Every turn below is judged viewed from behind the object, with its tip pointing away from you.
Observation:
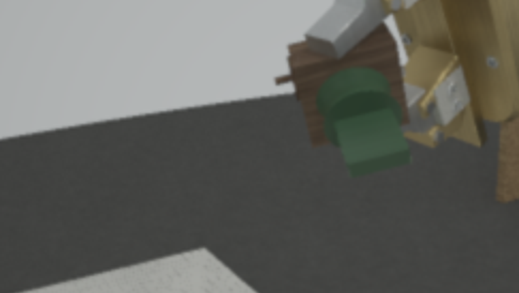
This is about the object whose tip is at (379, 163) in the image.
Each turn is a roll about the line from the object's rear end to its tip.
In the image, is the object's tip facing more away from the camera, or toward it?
Toward
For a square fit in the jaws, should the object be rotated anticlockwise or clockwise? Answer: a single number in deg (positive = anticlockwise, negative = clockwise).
-10
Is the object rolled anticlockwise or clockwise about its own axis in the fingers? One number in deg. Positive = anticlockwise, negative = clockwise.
10
